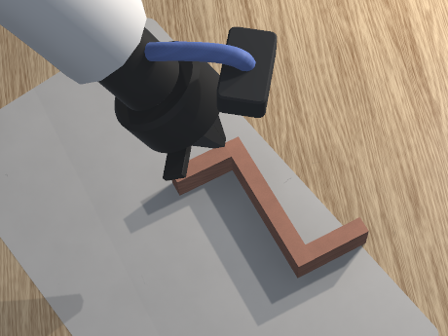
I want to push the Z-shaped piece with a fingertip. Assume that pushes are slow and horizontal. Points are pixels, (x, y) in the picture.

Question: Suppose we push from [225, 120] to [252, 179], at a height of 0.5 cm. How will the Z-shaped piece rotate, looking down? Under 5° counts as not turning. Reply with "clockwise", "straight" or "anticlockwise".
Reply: straight

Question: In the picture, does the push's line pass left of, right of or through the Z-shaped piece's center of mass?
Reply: Through it

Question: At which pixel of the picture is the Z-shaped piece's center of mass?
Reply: [267, 206]
